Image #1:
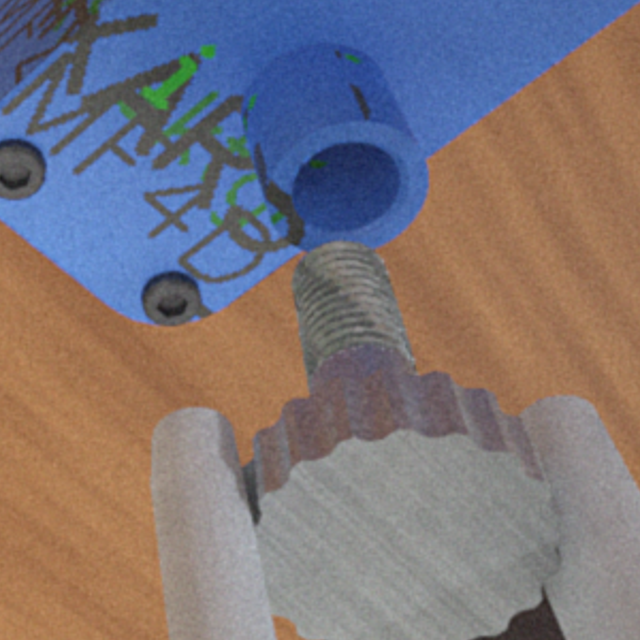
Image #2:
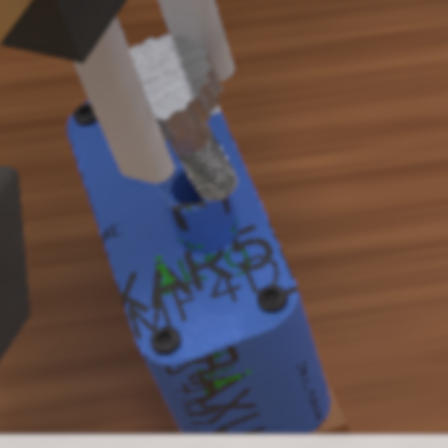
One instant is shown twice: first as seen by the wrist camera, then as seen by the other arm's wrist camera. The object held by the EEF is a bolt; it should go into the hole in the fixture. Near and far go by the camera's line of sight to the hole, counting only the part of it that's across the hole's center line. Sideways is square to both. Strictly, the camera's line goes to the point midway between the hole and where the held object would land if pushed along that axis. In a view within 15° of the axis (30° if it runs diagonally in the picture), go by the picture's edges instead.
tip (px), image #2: (218, 185)
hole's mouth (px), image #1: (347, 191)
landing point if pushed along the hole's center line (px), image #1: (332, 259)

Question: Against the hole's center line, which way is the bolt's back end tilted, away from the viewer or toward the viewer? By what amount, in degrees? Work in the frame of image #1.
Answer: toward, 6°

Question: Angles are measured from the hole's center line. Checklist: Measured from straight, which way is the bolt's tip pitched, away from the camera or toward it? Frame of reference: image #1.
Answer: The tip is pitched 6° away from the camera.
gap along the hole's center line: 2.8 mm

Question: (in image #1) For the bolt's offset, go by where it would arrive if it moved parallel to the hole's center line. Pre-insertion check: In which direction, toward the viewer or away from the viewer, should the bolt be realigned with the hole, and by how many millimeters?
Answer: Toward the viewer, 6.1 mm

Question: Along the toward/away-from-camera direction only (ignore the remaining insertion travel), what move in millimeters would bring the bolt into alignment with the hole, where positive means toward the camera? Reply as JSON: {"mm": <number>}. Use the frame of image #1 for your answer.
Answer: {"mm": 6.1}

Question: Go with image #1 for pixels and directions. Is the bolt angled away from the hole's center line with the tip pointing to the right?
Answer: yes
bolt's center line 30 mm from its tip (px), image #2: (160, 83)
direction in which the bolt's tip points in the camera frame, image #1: [0.10, -0.52, 0.85]
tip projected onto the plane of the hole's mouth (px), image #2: (221, 194)
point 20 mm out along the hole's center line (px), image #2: (165, 114)
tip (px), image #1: (339, 279)
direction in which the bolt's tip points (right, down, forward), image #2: [0.25, 0.52, 0.82]
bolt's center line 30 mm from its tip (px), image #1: (398, 534)
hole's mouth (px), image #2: (191, 184)
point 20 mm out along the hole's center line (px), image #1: (409, 350)

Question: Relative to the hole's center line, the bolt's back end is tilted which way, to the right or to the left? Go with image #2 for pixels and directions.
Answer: left

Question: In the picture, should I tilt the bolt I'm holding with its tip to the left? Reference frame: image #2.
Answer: Yes
